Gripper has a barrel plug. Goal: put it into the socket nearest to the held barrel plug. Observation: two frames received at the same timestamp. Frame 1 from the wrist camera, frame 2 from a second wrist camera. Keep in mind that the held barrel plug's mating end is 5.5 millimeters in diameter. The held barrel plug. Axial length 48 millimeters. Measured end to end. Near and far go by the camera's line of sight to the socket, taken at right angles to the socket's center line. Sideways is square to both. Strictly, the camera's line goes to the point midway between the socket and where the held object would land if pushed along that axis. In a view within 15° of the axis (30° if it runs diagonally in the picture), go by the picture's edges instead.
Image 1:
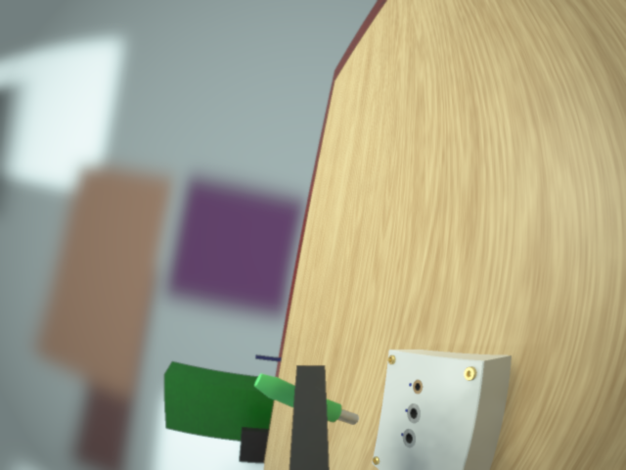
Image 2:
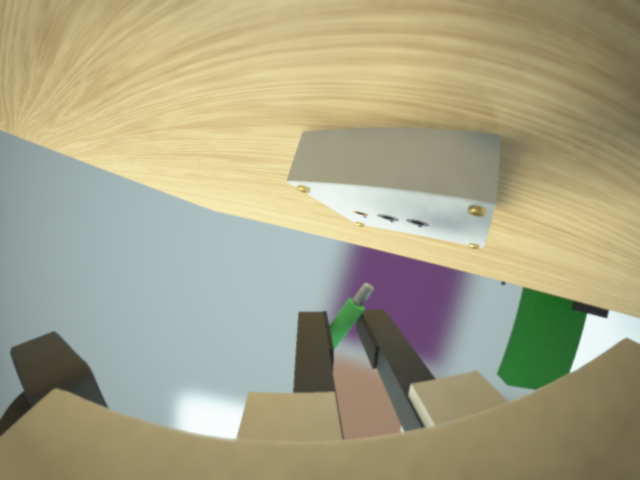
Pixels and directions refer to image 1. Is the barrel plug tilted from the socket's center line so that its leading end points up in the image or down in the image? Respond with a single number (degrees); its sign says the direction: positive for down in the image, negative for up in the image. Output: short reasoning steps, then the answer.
Leading end at (356, 420)
30 mm back along its center line: (296, 397)
If it were straight, that would be at (289, 421)
The difference has a component of 23.9 px up in the image
At about 2.3 px/mm, that's 23.9 / 2.3 = 10.4 mm
Its rear end leans asin(10.4 / 30) = 20° that way, so its leading end points down in the image
Final answer: 20
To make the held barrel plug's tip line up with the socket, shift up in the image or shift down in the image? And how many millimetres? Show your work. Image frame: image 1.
Leading end at (356, 420), socket at (413, 413)
Gap along the axis ≈ 32.6 mm
Pushed straight in, it lands at (413, 412)
Its miss has a component of 1.1 px up in the image
Scale that way ≈ 1.84 px/mm
Offset = 1.1 / 1.84 = 0.6 mm
Final answer: 0.6 mm down
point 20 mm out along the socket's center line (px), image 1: (380, 418)
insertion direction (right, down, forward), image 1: [0.95, 0.20, 0.25]
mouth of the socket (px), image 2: (387, 217)
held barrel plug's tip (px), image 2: (369, 285)
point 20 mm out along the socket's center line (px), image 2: (377, 259)
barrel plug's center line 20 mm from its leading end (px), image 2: (346, 318)
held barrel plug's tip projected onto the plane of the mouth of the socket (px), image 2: (387, 217)
